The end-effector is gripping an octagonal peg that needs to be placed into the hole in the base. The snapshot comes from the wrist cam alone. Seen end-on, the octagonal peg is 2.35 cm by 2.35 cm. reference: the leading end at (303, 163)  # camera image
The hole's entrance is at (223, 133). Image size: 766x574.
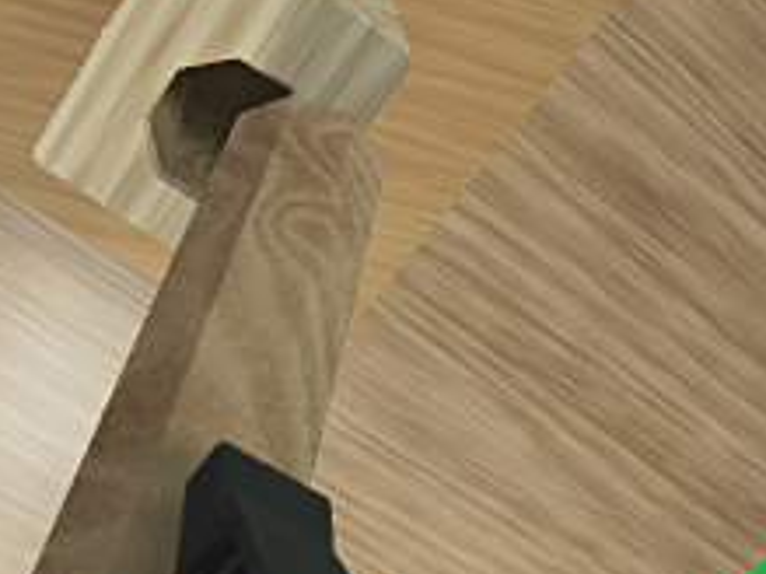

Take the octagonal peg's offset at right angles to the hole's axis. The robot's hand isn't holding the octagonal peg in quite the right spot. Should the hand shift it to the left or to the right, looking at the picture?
It should shift it to the left.
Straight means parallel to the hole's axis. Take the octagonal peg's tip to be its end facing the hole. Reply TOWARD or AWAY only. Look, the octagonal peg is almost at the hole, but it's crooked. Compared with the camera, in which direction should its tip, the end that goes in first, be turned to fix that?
AWAY
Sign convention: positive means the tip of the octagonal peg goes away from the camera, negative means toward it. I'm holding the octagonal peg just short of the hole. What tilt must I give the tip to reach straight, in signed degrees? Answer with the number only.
14
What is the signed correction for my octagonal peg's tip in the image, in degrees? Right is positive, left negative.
-8°
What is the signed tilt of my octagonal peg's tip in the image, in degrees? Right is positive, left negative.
8°
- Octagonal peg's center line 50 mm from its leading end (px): (222, 399)
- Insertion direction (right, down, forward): [0.07, -0.47, 0.88]
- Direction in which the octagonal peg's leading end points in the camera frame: [0.24, -0.65, 0.72]
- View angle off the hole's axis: 20°
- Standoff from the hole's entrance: 9.3 mm
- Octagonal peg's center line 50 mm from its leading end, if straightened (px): (295, 328)
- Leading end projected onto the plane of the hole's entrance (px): (304, 142)
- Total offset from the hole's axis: 13.2 mm
